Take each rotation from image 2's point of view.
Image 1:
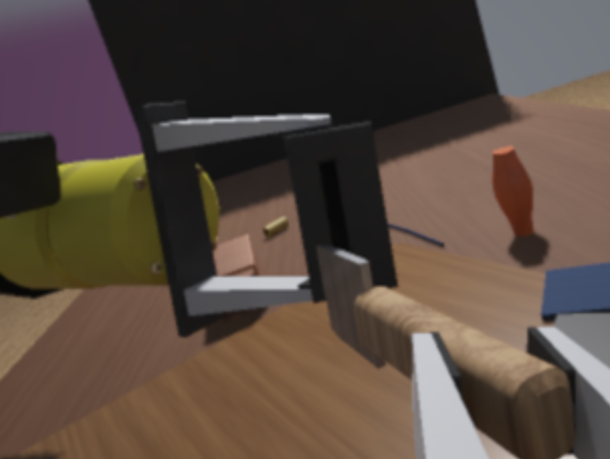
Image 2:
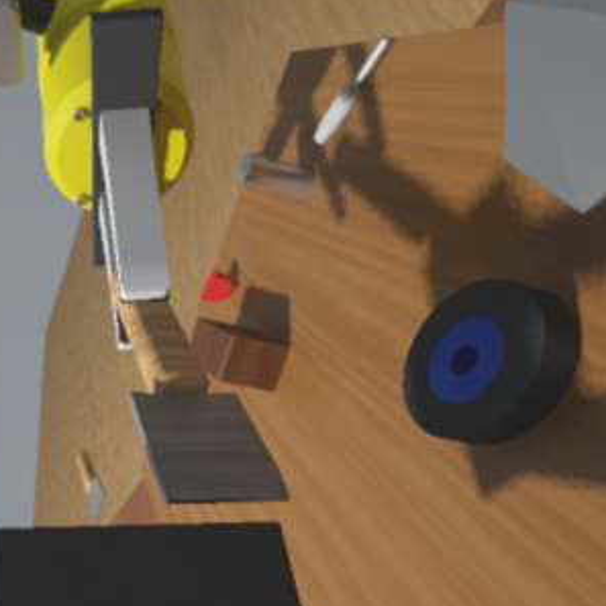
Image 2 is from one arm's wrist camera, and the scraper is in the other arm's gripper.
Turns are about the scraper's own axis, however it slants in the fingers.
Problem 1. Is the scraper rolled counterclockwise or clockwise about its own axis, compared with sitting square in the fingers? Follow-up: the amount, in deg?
10 deg clockwise

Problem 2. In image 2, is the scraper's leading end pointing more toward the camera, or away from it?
Toward
